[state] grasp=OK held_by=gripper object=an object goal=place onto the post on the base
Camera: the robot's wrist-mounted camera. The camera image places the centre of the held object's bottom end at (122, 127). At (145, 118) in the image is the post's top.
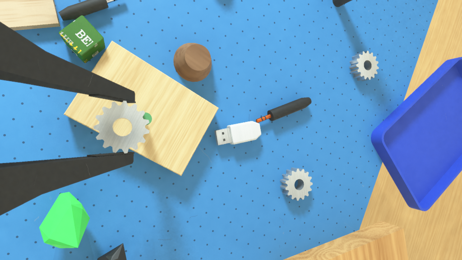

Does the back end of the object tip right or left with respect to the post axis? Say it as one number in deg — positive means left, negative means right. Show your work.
Leading end at (122, 127)
10 mm back along its center line: (122, 127)
If it were straight, that would be at (122, 127)
The difference has a component of 0.4 px left
At about 2.02 px/mm, that's 0.4 / 2.02 = 0.2 mm
Its back end leans asin(0.2 / 10) = 1° that way, so its leading end points right
Answer: +1

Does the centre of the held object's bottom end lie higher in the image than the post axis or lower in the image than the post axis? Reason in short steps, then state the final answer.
Leading end at (122, 127), post at (145, 118)
Gap along the axis ≈ 0.4 mm
Pushed straight on, it lands at (122, 127)
Its miss has a component of 8.8 px down in the image
Scale that way ≈ 1.76 px/mm
Offset = 8.8 / 1.76 = 5.0 mm
Answer: lower

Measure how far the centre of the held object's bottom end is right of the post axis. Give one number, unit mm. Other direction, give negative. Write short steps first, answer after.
Leading end at (122, 127), post at (145, 118)
Gap along the axis ≈ 0.4 mm
Pushed straight on, it lands at (122, 127)
Its miss has a component of 22.6 px left
Scale that way ≈ 1.85 px/mm
Offset = 22.6 / 1.85 = 12.2 mm
Answer: -12.2

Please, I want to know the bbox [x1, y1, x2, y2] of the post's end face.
[138, 112, 151, 125]

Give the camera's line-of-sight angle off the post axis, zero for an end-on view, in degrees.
5°

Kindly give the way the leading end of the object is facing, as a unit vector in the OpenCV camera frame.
[-0.32, 0.01, 0.95]

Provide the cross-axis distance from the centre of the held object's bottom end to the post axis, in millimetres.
13.2 mm
